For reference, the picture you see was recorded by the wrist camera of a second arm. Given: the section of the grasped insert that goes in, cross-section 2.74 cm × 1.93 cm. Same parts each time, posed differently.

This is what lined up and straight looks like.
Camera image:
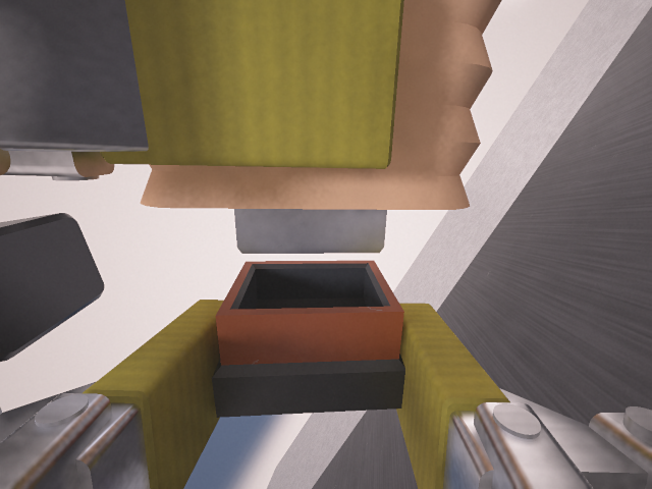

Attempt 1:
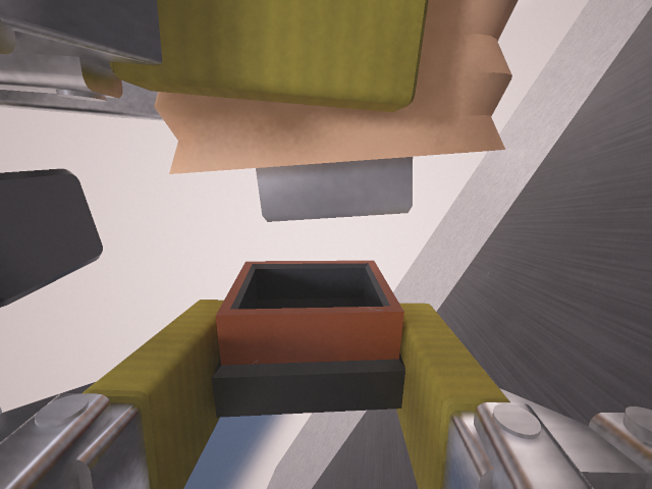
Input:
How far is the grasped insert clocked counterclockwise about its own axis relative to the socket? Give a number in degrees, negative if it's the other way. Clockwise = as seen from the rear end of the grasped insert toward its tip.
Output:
-6.2

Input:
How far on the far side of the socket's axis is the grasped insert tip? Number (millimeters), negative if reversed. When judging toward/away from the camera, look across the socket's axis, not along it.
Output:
0.5

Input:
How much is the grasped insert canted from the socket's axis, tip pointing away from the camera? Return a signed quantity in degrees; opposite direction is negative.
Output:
-1.8

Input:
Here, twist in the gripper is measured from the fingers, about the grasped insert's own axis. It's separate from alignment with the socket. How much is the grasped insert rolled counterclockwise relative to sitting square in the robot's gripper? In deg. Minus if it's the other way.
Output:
-6.1

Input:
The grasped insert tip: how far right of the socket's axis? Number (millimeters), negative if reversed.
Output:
5.5

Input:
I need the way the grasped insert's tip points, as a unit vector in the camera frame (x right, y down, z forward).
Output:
[0.07, 0.96, 0.28]

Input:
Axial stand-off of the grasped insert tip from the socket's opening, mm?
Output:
17.0 mm
